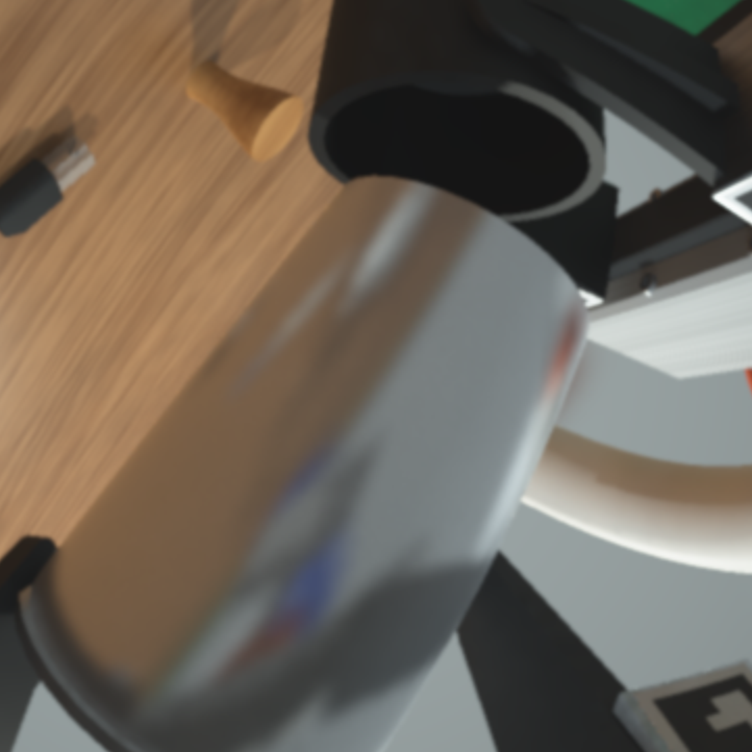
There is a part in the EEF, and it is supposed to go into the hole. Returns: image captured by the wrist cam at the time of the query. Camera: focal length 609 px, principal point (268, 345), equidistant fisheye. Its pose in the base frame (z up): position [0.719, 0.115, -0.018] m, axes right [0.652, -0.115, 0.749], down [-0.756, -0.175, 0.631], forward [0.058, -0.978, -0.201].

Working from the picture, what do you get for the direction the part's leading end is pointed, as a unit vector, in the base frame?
[0.99, -0.02, -0.15]
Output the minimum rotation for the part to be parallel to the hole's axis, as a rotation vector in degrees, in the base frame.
[1, 22, 1]
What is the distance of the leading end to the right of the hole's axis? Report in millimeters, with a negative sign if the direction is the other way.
+2.2
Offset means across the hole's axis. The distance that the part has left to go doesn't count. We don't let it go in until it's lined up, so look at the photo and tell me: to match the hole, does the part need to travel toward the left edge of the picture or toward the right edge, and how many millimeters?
Toward the left edge, 2.2 mm
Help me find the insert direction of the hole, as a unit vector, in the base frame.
[0.86, 0.00, -0.51]
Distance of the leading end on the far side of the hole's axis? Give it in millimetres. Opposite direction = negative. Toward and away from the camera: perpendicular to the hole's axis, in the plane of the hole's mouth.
-4.0
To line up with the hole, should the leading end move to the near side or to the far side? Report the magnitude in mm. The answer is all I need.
4.0 mm to the far side
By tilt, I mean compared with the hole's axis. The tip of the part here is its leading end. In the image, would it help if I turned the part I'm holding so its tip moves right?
No
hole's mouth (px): (456, 161)
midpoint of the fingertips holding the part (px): (259, 578)
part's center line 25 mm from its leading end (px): (377, 410)
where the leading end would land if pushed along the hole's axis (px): (469, 151)
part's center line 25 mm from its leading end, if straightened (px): (437, 432)
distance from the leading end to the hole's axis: 4.6 mm
